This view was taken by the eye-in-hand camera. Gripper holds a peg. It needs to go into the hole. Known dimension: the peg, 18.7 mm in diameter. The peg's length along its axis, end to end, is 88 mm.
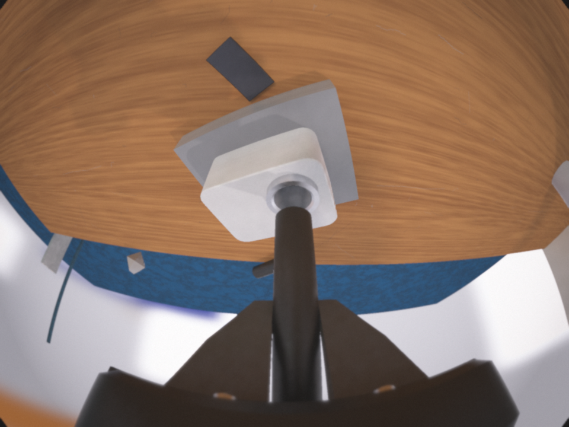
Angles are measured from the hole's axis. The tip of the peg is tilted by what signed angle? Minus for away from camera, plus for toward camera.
+1.5°
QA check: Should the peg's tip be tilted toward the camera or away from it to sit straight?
The tip should be tilted 1.5° away from the camera.
